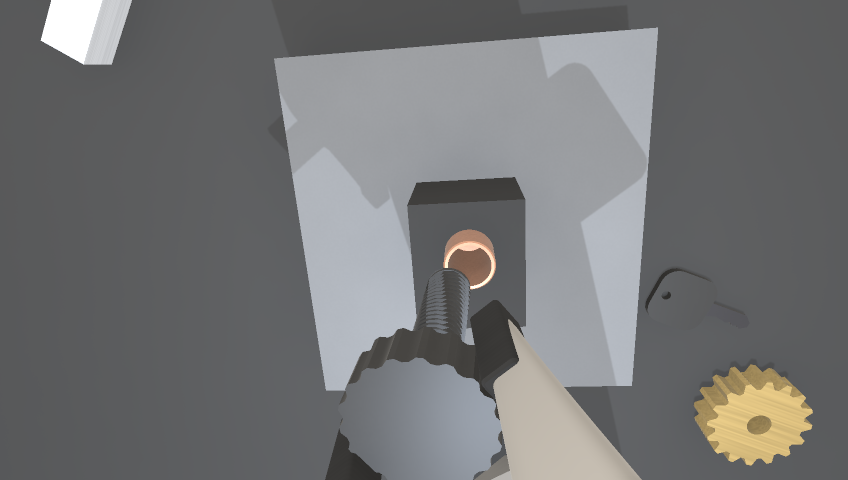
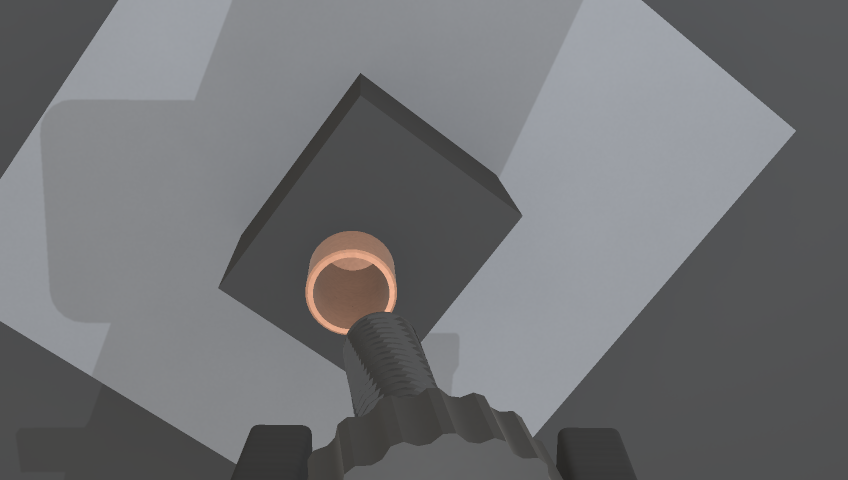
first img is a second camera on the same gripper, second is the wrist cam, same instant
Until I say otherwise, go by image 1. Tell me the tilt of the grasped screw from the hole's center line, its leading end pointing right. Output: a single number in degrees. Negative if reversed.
4.0
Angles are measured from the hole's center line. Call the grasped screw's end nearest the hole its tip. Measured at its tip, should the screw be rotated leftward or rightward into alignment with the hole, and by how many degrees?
Leftward, 4.0°
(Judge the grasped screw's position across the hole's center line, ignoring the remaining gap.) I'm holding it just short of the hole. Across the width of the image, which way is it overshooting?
To the left.
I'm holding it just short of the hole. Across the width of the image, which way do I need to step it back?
To the right.
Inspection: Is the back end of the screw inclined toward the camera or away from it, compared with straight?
The back end is inclined 3.3° away from the camera.
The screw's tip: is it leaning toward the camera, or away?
toward
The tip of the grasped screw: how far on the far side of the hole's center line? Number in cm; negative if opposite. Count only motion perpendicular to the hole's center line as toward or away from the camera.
0.05
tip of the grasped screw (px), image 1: [449, 286]
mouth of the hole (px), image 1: [469, 266]
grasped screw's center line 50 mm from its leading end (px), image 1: [422, 413]
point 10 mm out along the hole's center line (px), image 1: [470, 279]
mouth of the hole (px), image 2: [351, 293]
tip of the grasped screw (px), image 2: [380, 345]
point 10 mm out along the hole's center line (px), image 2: [350, 315]
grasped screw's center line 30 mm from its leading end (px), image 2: [408, 444]
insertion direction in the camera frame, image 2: [-0.07, -0.29, 0.96]
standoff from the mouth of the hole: 1.43 cm
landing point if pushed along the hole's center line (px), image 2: [378, 311]
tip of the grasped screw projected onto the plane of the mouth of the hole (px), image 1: [450, 267]
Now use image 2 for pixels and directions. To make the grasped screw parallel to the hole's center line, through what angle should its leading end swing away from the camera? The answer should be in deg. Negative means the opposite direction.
0.1
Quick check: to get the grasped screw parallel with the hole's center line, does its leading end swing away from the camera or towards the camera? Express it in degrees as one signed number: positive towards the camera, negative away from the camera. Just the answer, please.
-0.1
